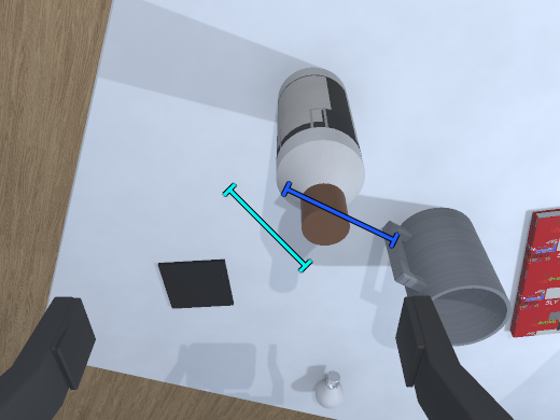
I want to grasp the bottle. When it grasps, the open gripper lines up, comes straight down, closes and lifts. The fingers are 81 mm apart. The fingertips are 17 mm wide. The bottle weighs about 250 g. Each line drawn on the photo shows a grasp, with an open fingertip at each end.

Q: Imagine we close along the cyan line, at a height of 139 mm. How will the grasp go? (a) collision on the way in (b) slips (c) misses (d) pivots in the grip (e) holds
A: c
